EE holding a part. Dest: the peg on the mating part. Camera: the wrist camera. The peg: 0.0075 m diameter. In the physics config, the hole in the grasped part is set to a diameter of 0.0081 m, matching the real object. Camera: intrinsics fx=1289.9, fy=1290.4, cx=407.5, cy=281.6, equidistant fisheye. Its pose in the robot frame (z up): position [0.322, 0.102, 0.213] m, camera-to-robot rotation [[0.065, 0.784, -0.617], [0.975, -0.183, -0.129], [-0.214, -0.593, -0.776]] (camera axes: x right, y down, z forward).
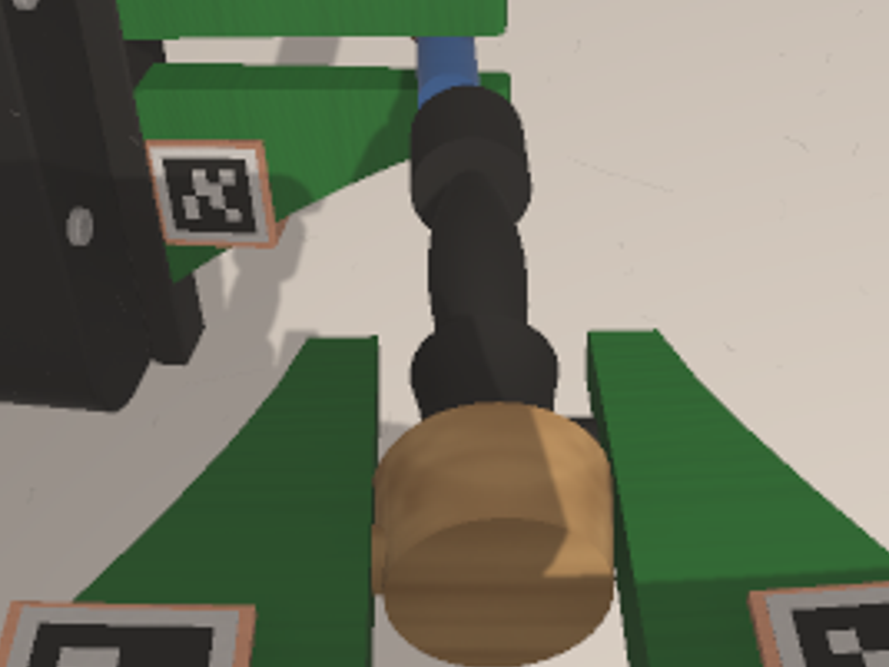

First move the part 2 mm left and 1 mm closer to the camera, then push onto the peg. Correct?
Yes. It's already straight, so go ahead.
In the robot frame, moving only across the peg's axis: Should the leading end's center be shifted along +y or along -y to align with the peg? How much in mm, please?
-y, 2 mm
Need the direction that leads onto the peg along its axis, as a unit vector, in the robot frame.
[-0.96, 0.00, -0.28]
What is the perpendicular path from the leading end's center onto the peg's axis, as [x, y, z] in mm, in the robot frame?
[-0.4, -1.5, 1.4]
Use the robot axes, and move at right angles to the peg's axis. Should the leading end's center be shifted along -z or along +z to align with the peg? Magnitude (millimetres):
+z, 1 mm
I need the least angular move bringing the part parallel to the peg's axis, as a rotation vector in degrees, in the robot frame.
[0, 1, 0]
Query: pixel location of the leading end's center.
[466, 134]
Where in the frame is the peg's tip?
[449, 102]
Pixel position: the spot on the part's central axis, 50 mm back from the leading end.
[488, 426]
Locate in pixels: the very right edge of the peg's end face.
[481, 100]
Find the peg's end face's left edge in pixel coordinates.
[417, 104]
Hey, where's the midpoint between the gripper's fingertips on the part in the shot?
[483, 351]
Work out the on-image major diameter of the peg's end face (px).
64 px
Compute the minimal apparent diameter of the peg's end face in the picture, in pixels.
56 px
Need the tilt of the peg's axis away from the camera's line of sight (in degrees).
28°
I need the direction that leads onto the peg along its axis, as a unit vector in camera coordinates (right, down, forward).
[0.00, -0.58, 0.81]
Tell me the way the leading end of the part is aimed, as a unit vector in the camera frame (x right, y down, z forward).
[0.00, -0.57, 0.82]
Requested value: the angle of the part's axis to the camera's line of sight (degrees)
28°
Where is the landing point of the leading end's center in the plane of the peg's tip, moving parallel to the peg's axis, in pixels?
[464, 110]
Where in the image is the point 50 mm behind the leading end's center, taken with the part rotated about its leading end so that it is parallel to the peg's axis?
[490, 433]
